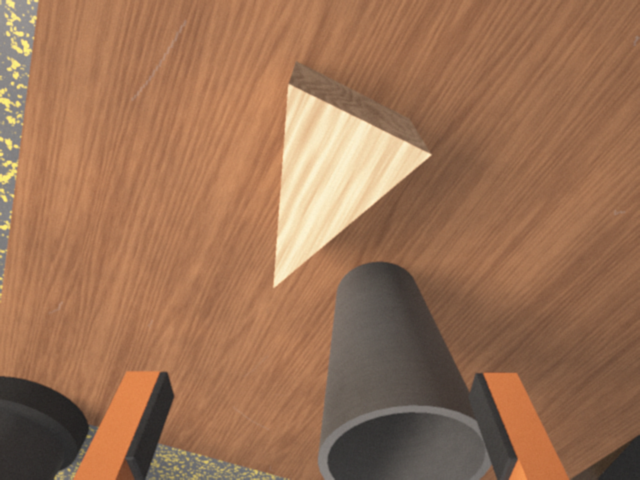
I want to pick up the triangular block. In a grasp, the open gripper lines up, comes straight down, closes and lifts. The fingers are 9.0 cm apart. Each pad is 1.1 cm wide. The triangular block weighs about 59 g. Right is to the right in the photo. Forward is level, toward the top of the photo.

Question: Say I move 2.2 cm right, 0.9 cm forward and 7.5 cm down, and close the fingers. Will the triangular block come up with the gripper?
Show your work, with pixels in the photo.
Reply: Open fingertips: (269, 229) and (473, 230)
Their height above the table: 2.8 cm
Way in: clear.
The fingers overlap it by 1.7 cm from their tips.
Width at the pads: 1.7 cm
Once gripped, the pads press on it about 20° from head-on.
Weight: about 59 g
Center of mass: (327, 163), 3.1 cm horizontally from the middle of where it's gripped
The pads can hold that.
Answer: Yes
